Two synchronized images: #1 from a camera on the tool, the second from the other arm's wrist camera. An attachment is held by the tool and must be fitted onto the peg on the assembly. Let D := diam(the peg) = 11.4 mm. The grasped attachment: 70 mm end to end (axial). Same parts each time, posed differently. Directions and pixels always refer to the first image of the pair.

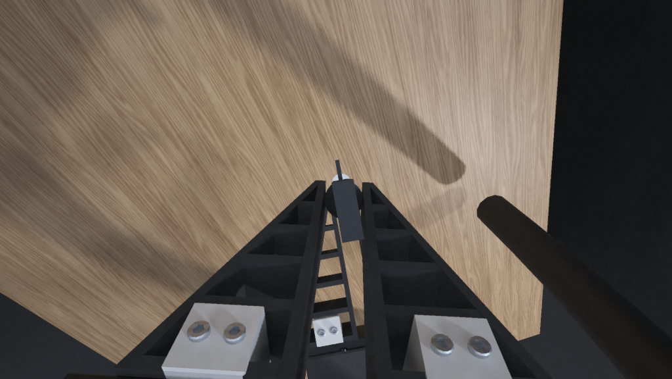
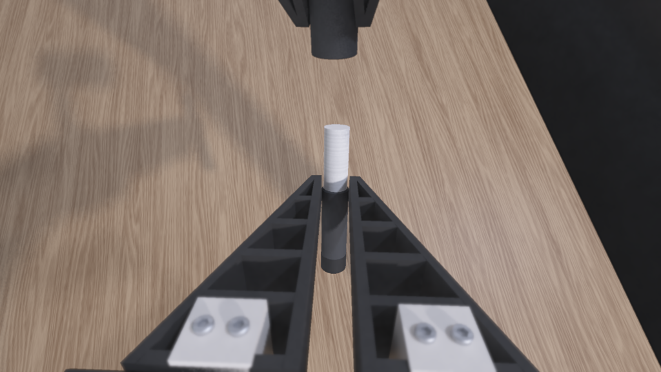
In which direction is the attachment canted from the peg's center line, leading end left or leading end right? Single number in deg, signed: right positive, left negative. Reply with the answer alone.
-1

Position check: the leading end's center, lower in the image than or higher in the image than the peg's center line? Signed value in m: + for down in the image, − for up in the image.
0.0133

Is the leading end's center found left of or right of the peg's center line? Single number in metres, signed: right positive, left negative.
0.0006

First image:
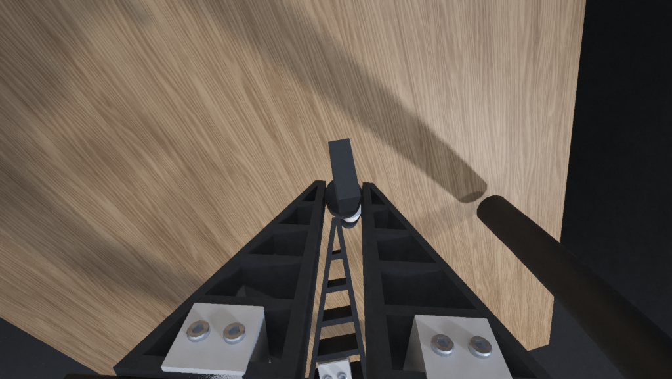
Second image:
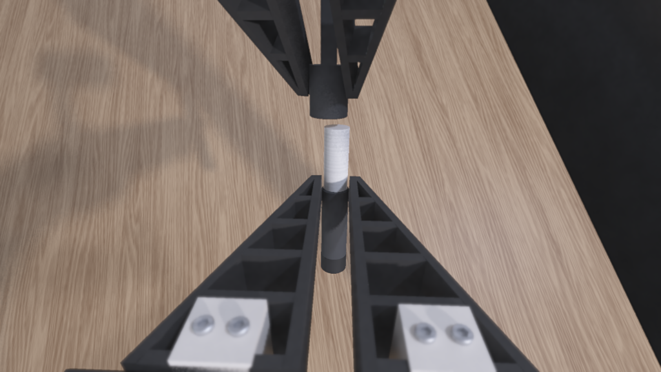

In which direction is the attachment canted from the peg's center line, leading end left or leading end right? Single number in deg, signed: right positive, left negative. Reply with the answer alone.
0

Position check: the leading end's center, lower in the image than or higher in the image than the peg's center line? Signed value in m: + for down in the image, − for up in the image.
-0.0017

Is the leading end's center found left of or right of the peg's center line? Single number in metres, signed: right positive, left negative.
-0.0042

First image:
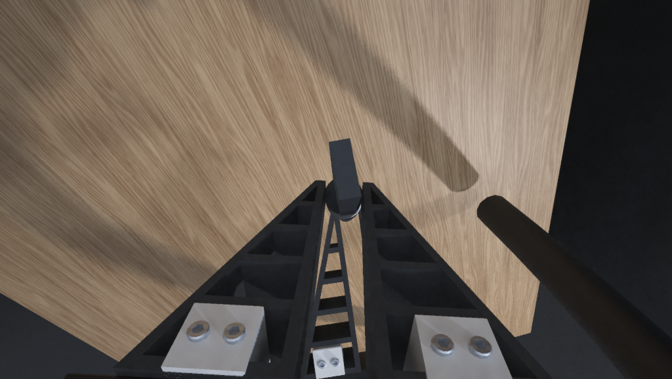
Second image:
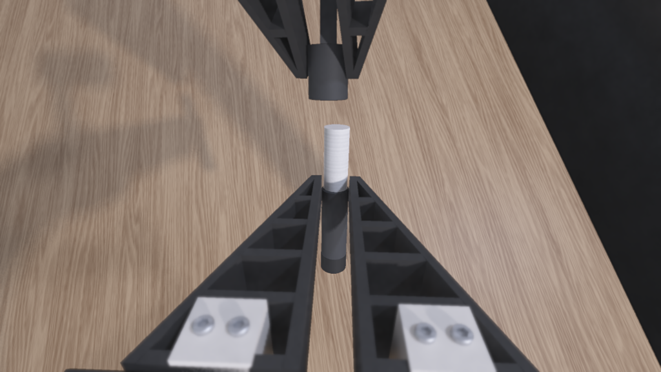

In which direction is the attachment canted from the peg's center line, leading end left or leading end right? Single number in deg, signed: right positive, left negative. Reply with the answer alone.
1

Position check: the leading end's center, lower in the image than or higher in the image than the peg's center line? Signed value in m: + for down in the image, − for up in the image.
-0.0003

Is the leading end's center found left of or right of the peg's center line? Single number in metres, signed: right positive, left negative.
-0.0042

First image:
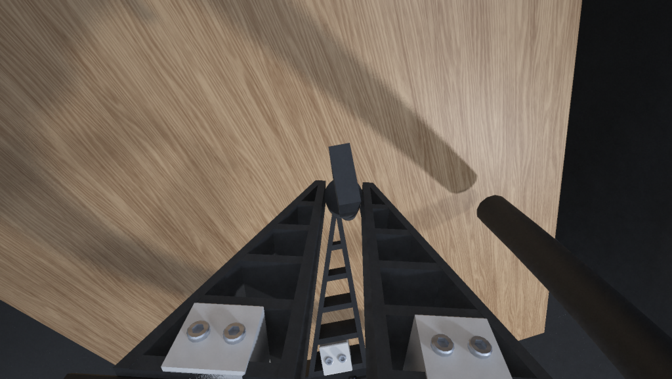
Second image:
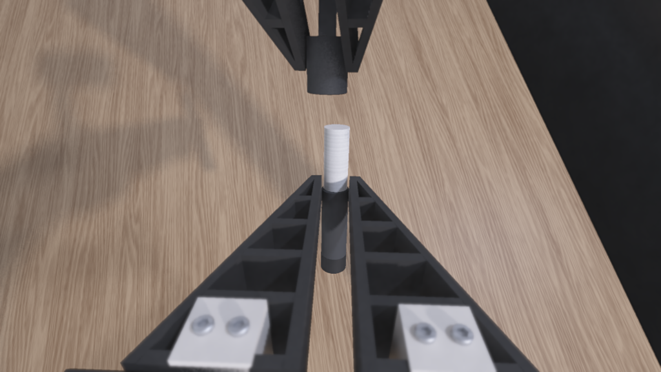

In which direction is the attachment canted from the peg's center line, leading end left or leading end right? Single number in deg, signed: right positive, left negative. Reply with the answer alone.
0

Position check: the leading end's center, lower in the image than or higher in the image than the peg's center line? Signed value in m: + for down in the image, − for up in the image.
0.0024

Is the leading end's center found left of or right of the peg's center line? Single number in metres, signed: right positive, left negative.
-0.0042

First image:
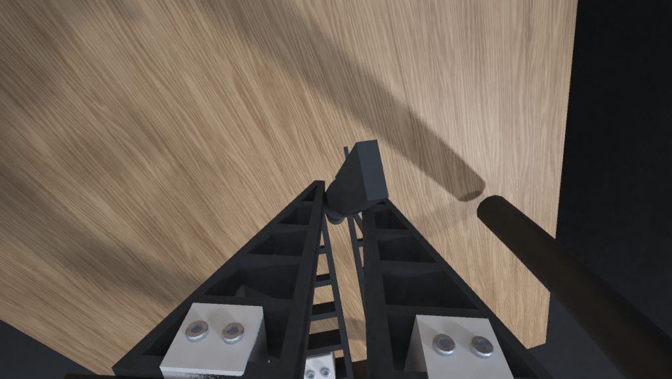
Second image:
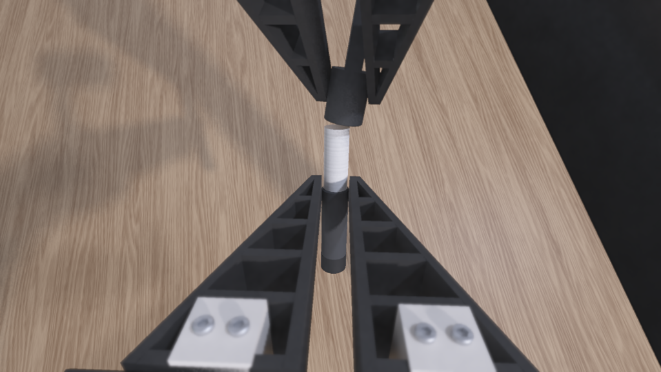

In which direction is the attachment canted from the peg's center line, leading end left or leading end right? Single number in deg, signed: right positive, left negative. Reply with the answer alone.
-9

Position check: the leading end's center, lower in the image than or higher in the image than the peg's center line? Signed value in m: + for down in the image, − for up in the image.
0.0011

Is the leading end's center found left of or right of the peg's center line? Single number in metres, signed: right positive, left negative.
0.0028
